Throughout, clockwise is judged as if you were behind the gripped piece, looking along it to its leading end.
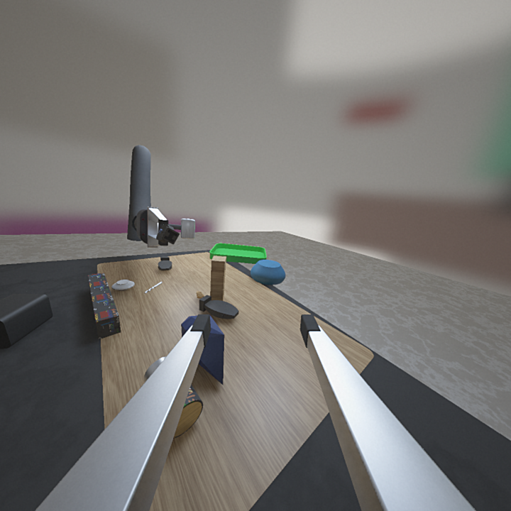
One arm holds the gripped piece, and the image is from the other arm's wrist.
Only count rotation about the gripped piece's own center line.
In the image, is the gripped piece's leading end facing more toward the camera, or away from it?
Toward
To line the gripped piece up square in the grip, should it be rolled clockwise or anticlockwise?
Clockwise
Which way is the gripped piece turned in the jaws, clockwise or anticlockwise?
Anticlockwise
